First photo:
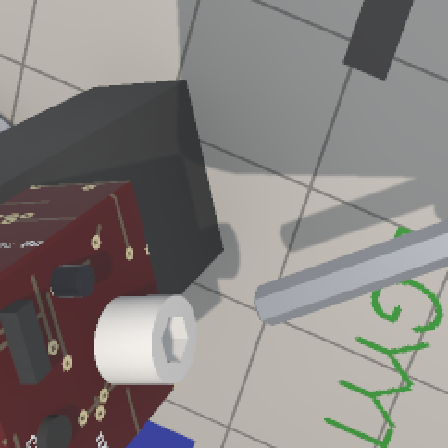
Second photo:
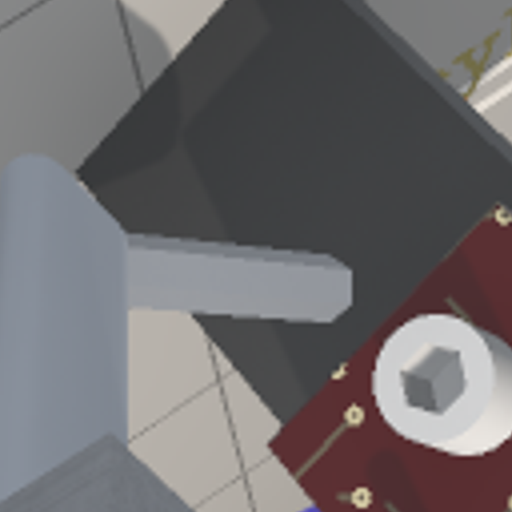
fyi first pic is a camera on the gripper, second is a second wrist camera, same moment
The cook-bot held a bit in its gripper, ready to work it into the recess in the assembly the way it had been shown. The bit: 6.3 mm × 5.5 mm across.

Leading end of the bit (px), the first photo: [263, 306]
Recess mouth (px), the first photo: [175, 339]
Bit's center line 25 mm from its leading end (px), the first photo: [416, 253]
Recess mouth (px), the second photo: [432, 378]
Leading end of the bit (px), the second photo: [332, 289]
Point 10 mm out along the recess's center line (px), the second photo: [388, 360]
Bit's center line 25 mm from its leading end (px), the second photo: [138, 271]
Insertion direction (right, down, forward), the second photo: [0.56, 0.24, 0.79]
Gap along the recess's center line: 9.4 mm
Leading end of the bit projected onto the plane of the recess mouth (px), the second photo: [374, 308]
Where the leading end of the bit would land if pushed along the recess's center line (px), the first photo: [205, 308]
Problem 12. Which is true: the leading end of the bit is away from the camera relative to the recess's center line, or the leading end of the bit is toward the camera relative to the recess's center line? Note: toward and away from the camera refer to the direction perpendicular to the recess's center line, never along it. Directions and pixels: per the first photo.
Away
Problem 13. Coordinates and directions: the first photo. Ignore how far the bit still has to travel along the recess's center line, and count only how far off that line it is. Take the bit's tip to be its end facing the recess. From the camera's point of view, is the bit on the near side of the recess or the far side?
The far side.
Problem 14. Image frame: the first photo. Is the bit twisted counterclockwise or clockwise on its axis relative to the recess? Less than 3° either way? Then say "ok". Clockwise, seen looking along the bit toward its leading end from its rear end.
Clockwise
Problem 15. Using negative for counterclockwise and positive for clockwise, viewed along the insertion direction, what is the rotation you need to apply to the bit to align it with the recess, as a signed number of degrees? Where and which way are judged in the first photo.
-15°
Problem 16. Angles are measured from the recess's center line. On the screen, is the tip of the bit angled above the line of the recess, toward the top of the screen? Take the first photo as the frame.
No
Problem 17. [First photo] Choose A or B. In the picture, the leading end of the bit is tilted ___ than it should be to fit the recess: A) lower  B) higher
A
